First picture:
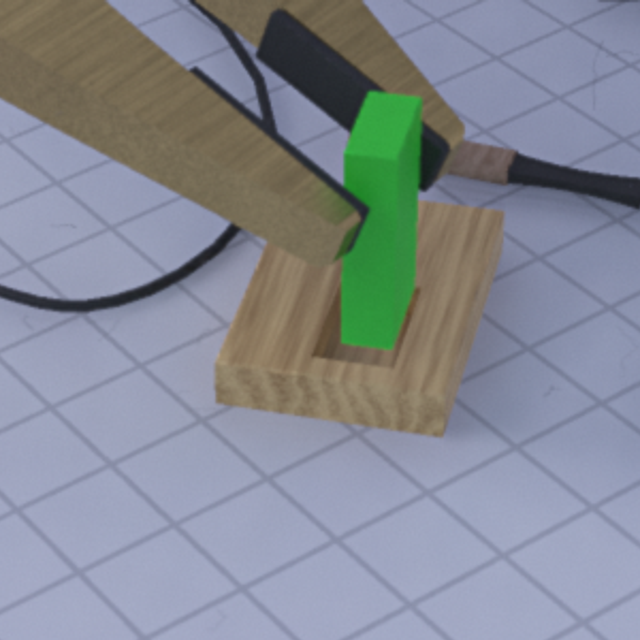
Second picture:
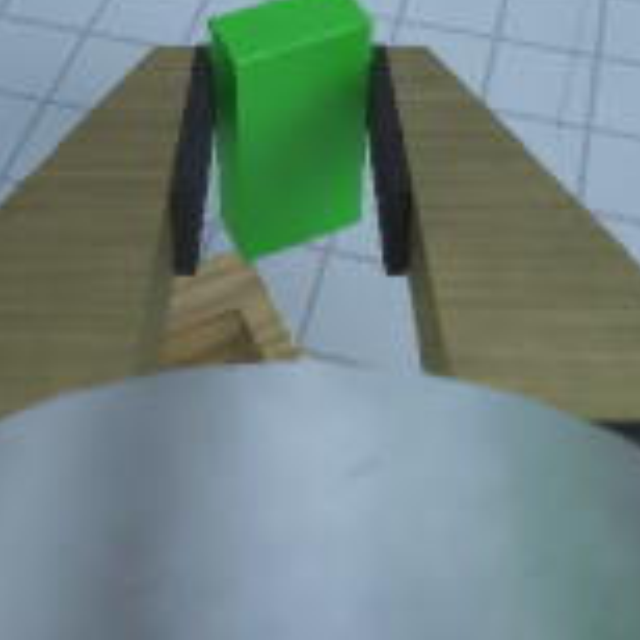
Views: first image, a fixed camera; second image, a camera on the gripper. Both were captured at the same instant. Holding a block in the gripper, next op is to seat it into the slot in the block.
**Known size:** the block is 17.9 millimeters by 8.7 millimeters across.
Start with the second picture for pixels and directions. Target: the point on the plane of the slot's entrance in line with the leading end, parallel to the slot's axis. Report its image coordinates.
(290,294)

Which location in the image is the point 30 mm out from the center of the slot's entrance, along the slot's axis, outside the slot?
(166,243)

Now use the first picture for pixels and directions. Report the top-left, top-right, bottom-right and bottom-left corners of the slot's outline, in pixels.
(342,276), (422,287), (393,368), (311,356)

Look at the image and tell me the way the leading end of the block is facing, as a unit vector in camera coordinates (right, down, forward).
[0.07, 0.72, 0.69]

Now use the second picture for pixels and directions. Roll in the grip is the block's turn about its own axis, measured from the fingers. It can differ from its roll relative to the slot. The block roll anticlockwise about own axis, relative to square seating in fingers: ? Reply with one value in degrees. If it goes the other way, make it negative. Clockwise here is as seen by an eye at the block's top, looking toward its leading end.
24

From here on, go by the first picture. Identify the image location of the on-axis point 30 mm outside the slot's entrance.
(370,183)

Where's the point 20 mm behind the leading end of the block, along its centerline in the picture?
(380,218)

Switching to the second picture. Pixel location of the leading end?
(290,221)

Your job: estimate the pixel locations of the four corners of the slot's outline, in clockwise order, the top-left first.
(84,362), (239,305), (278,386), (116,450)

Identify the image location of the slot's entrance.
(180,374)

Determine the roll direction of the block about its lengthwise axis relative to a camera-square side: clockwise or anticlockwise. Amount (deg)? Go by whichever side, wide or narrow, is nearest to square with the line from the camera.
Anticlockwise, 24°

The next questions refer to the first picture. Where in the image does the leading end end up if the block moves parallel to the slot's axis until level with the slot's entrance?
(376,395)

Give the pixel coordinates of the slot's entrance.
(367,321)

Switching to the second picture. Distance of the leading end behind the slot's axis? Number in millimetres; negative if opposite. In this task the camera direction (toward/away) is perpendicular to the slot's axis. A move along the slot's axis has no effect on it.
12

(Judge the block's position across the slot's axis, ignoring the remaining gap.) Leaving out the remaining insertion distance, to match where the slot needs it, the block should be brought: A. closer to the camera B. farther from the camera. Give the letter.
A

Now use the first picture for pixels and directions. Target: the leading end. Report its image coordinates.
(378,315)

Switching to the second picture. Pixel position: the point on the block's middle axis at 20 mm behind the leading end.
(290,123)
